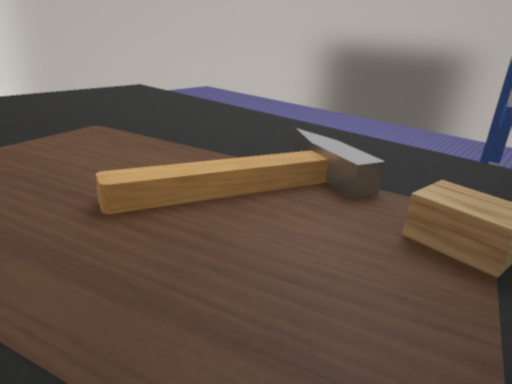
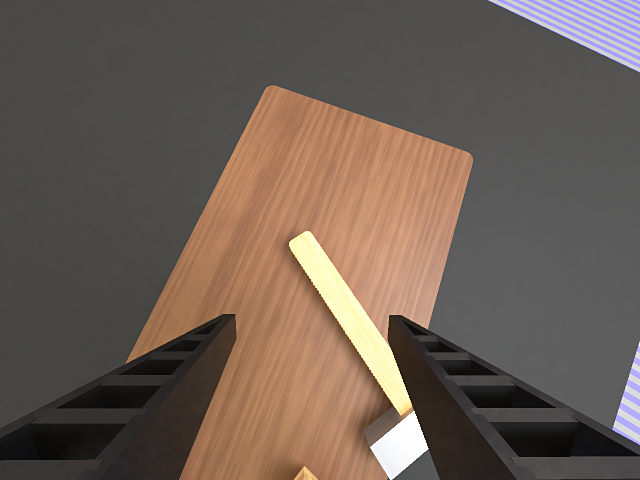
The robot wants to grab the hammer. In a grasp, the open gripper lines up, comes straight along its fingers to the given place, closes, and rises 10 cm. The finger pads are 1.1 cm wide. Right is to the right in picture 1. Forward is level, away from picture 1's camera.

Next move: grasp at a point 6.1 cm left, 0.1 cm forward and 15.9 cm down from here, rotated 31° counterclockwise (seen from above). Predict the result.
It swings in the fingers, since they grip too far from its center of mass.
